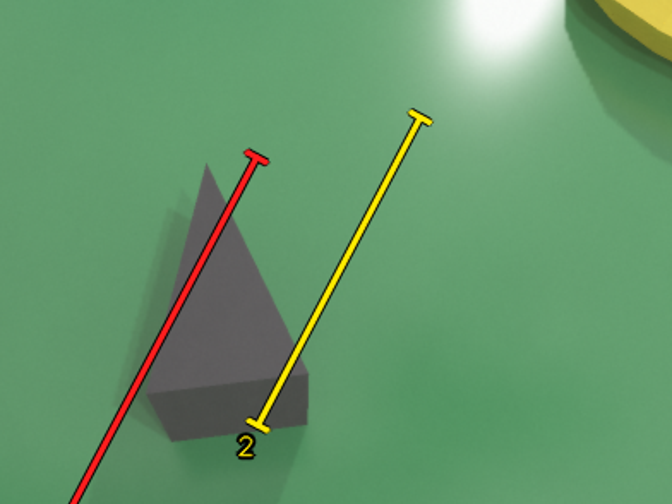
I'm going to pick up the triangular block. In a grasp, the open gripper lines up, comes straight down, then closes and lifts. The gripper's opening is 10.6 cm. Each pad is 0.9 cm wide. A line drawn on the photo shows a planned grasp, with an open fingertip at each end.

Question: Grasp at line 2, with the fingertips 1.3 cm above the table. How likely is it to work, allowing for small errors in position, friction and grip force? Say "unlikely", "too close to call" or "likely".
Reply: unlikely
